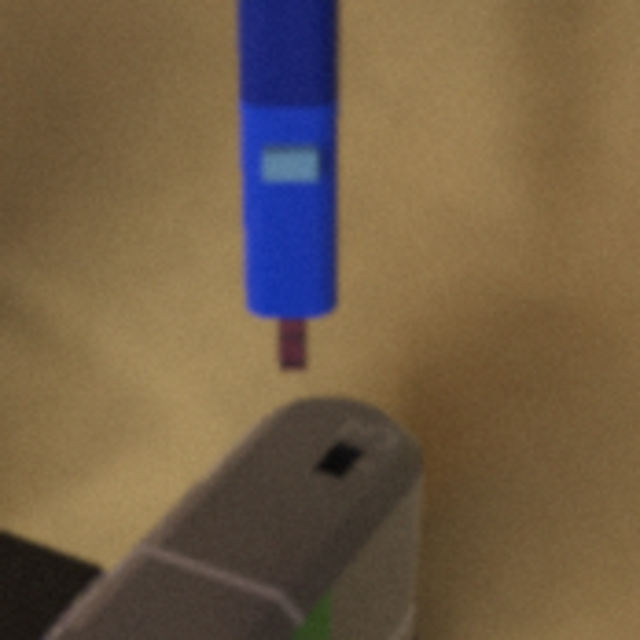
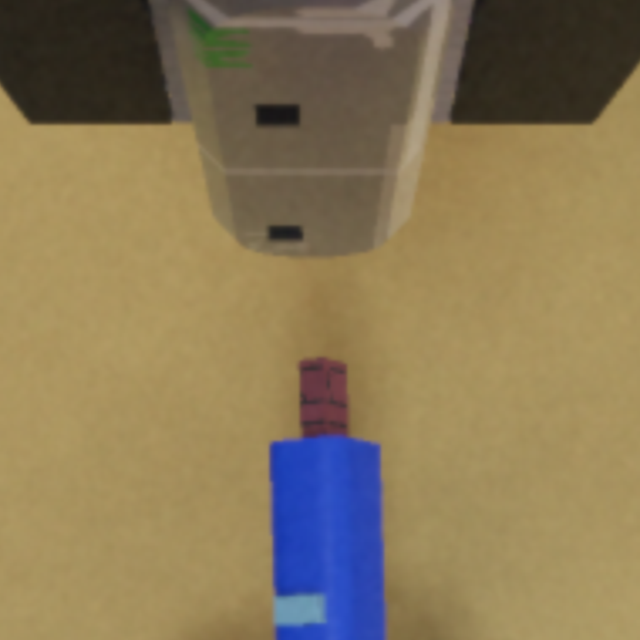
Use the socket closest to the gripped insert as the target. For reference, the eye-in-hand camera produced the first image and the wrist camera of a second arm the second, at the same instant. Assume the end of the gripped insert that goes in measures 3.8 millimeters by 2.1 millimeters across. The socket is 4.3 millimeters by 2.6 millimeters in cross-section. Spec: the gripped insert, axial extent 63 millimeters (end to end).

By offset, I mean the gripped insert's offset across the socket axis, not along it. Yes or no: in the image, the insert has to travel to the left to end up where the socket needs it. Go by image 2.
Yes
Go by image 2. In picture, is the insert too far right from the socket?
Yes
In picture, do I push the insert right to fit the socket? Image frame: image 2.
No
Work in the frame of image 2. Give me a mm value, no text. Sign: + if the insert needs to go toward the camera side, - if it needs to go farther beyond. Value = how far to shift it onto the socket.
-3
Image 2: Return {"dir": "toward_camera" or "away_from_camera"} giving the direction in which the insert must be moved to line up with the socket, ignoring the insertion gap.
{"dir": "away_from_camera"}
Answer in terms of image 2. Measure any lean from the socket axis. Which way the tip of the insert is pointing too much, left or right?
It points too much to the left.
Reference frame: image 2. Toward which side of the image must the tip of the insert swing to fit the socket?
Right
